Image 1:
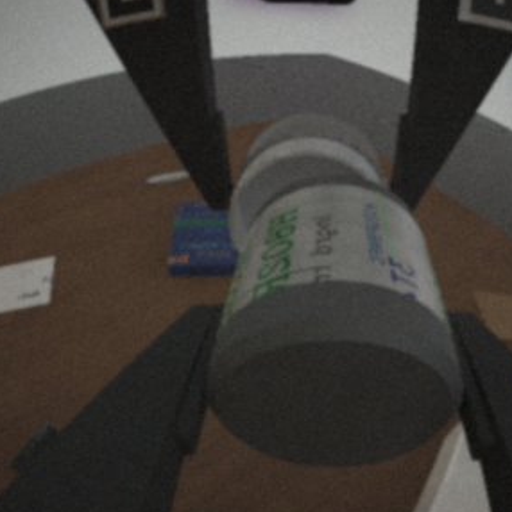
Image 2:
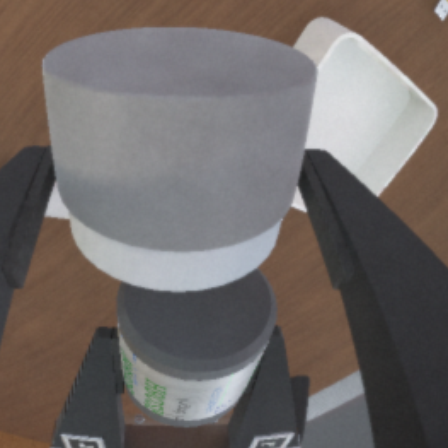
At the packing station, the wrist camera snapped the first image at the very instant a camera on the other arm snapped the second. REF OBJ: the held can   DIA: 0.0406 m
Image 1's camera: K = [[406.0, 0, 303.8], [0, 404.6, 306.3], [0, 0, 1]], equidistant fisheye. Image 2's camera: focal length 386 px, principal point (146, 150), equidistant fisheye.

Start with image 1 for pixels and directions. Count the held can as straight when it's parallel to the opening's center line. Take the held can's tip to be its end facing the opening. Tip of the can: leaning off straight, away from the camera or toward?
Toward

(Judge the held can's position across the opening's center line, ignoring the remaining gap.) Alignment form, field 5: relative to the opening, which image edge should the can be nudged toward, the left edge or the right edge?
Left edge

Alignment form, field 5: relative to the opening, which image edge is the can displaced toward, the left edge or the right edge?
Right edge

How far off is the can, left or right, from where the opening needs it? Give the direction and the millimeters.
7 mm right

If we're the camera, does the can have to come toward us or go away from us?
away from us
